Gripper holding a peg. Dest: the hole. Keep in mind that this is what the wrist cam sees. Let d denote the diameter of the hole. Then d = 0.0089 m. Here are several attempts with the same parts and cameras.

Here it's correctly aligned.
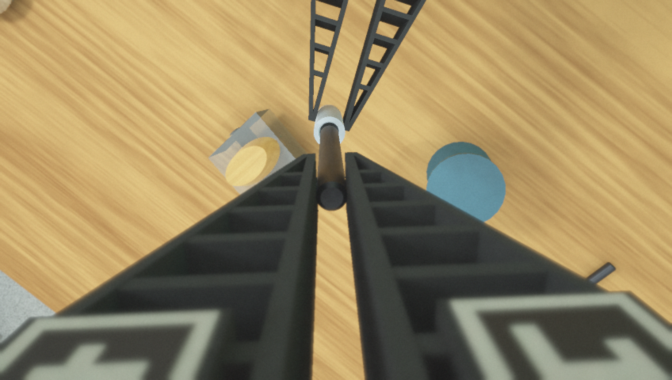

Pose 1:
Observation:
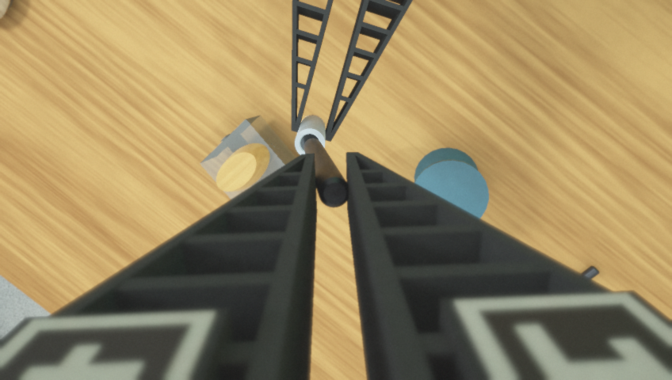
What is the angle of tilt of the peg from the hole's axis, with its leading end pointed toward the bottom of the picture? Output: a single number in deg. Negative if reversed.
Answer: 5
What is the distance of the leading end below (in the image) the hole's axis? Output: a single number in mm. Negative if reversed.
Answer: -1
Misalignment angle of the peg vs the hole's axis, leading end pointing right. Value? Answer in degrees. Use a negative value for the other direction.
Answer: -6
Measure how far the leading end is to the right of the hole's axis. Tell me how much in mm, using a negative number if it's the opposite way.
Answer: 2
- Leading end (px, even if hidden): [312, 147]
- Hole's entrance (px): [309, 143]
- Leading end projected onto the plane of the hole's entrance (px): [313, 142]
